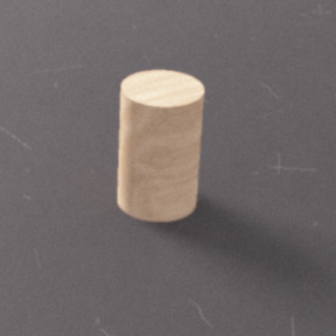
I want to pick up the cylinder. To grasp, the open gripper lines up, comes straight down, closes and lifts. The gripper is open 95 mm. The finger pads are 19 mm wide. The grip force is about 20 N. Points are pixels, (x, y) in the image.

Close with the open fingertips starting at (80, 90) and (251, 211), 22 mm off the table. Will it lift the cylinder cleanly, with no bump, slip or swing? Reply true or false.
true
